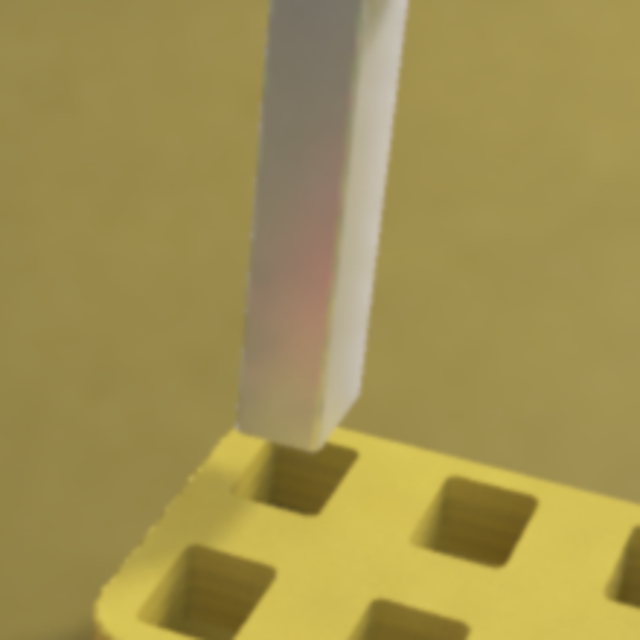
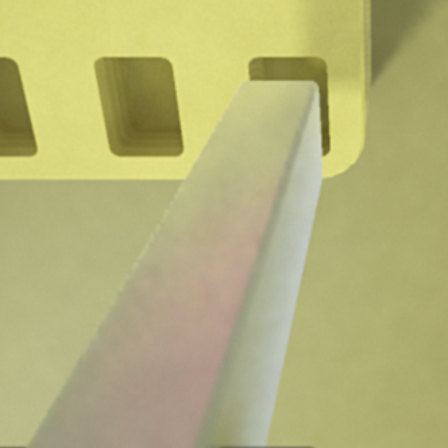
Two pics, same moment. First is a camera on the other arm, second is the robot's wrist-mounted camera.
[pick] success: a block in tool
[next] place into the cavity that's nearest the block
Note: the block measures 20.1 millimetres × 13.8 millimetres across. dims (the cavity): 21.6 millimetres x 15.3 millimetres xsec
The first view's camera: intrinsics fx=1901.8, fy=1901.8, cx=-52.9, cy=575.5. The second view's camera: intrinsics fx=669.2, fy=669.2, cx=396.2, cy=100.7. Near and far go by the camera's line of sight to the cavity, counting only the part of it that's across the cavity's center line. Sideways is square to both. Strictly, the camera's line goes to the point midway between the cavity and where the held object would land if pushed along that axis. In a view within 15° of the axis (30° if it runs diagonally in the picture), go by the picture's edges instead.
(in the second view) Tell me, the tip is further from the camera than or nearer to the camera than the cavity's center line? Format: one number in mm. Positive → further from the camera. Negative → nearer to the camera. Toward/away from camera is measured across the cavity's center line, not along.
-0.6
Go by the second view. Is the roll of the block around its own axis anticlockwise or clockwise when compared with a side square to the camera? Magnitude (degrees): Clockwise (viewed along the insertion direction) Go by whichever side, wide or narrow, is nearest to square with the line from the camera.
22° anticlockwise
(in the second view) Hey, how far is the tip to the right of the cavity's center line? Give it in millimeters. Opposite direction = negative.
0.2
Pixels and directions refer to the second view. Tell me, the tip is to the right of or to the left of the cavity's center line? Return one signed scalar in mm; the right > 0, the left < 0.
0.2
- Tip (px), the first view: [297, 413]
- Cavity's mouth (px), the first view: [295, 472]
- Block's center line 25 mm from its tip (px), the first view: [311, 274]
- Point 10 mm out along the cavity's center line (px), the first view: [300, 420]
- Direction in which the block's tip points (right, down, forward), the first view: [0.03, 0.79, 0.61]
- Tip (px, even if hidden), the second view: [283, 131]
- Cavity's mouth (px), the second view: [290, 108]
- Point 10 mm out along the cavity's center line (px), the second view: [282, 130]
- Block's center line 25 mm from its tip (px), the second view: [256, 204]
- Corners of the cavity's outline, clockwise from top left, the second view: [246, 56], [326, 56], [331, 157], [256, 157]
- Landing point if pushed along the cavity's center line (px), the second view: [292, 106]
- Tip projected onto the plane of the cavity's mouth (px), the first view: [292, 473]
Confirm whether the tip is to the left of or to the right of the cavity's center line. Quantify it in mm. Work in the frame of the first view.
0.5 mm left
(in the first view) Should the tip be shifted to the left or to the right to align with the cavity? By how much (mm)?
0.5 mm right
